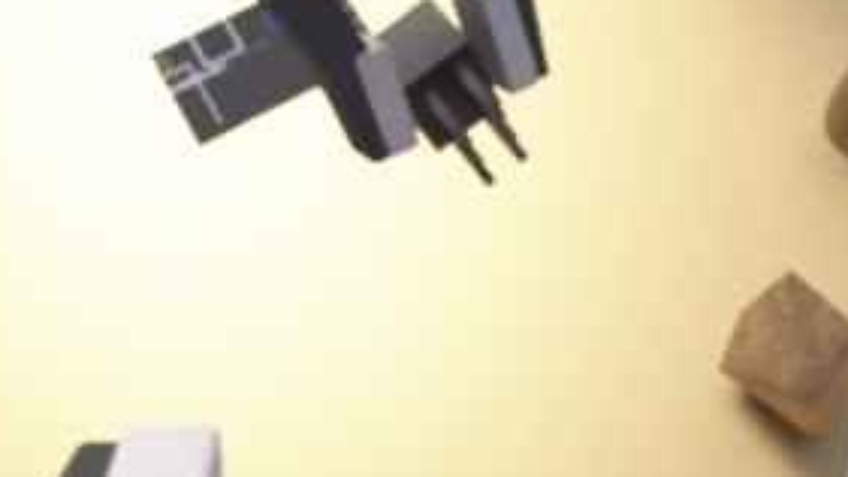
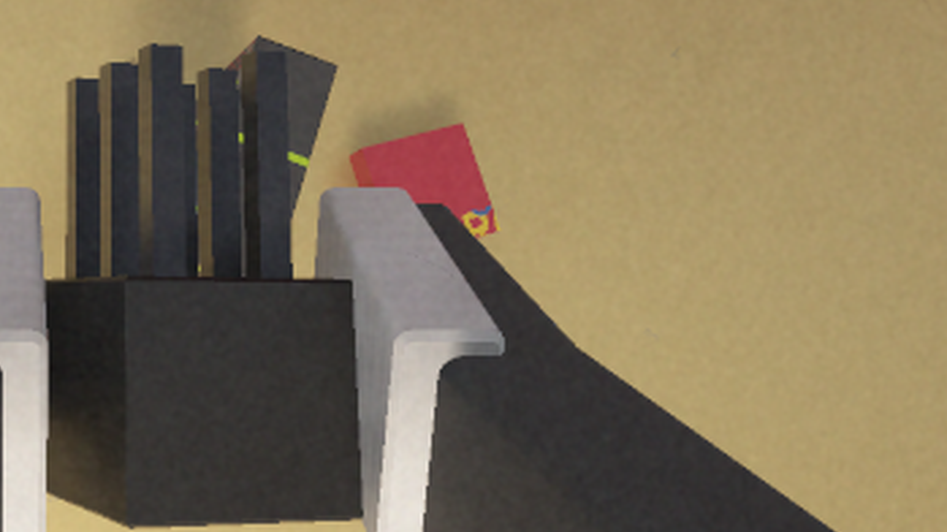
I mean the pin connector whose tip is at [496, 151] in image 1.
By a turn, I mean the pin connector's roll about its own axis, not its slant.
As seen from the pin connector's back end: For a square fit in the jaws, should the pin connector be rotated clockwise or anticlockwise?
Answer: anticlockwise

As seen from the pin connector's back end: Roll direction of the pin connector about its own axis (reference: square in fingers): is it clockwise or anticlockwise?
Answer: clockwise

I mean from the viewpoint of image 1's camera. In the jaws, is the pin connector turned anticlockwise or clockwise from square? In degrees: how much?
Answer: anticlockwise, 16.4 degrees

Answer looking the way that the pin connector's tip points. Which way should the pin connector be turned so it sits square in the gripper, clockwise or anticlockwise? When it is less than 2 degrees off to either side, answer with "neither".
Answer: anticlockwise
